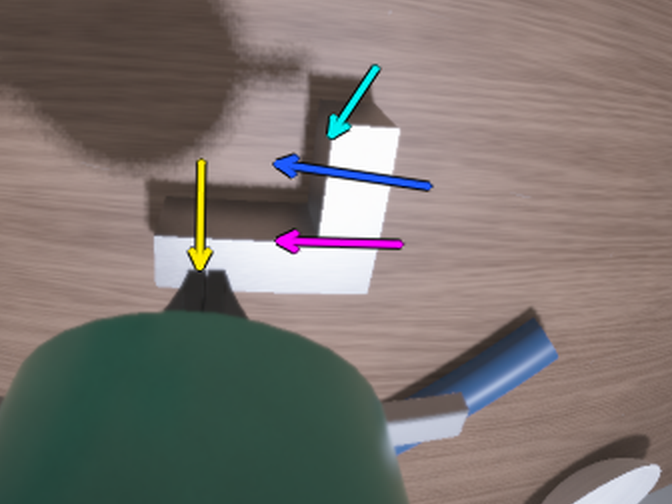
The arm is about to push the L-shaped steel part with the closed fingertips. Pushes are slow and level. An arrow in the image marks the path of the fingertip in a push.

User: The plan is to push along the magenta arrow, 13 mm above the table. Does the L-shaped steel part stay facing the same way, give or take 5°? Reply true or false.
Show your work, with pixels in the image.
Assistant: The push goes from [399, 244] to [279, 241].
In the image, it goes mostly left.
The center of mass is at [292, 219]. Projected to the push's height, it's at [291, 214].
The push's line passes below the center of mass.
Pushing left, below the center of mass, turns it clockwise.
Answer: false
